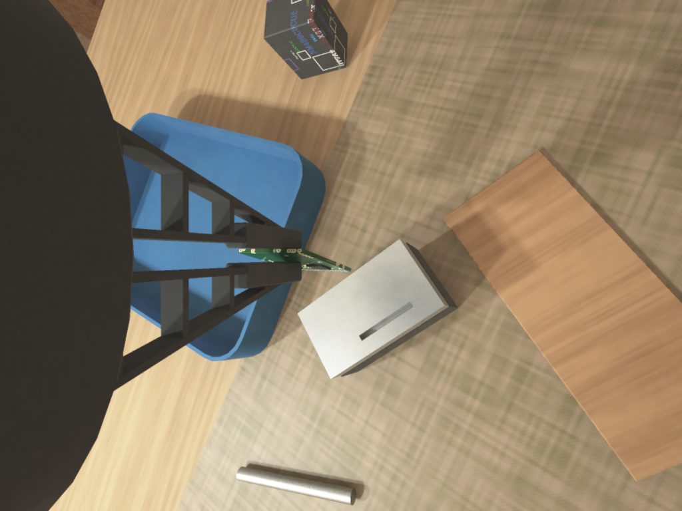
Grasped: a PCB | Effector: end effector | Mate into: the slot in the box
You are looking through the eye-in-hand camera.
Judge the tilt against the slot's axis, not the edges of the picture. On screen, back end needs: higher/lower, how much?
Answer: Lower, 3°
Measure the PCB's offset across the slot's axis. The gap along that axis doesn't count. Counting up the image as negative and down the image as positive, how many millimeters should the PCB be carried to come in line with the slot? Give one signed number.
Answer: +19.8 mm
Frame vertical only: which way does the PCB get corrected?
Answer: Toward the bottom
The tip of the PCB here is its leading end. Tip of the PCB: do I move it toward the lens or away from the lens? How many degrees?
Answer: Away from the lens, 2°
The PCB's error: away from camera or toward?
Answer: Away from the camera.
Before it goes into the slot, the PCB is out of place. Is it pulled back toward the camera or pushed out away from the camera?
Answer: Pushed out
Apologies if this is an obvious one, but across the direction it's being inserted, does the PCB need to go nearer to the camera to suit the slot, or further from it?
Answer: nearer
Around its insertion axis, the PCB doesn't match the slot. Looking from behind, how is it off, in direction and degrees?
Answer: Clockwise by 37°
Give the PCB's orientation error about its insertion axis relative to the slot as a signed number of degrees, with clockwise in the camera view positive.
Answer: 37°
